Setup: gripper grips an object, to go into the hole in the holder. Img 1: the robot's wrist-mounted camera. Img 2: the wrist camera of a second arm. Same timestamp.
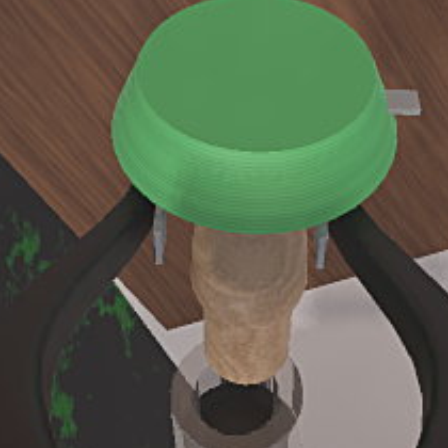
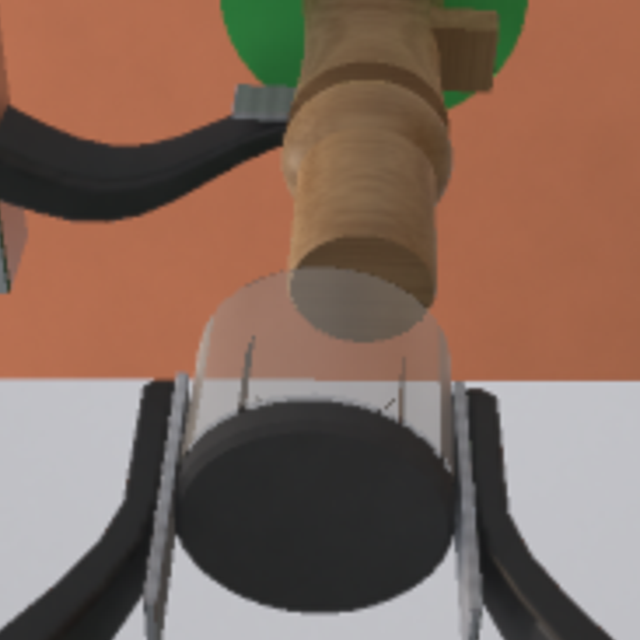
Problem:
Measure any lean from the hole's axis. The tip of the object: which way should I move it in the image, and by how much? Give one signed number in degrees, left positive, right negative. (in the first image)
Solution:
-2°
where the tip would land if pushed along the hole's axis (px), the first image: (247, 374)
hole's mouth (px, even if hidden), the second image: (324, 363)
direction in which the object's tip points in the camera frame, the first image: [-0.01, 0.80, 0.60]
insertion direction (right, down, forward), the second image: [-0.03, 0.60, -0.80]
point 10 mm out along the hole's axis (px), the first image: (235, 364)
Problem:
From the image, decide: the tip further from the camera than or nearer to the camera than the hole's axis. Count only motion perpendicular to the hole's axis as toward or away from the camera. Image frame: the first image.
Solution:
further
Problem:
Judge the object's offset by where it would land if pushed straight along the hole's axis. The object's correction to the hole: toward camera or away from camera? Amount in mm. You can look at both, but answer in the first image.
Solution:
Toward camera, 3.7 mm.
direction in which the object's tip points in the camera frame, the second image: [-0.03, 0.63, -0.77]
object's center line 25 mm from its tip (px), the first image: (248, 271)
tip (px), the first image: (246, 346)
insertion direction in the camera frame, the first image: [0.03, 0.80, 0.60]
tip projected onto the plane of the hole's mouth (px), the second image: (359, 350)
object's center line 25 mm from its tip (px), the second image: (367, 161)
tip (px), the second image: (361, 290)
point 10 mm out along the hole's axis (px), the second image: (328, 305)
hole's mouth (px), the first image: (236, 390)
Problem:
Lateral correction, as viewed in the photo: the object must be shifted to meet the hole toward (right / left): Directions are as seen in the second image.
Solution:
Left
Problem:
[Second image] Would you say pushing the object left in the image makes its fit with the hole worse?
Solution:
No
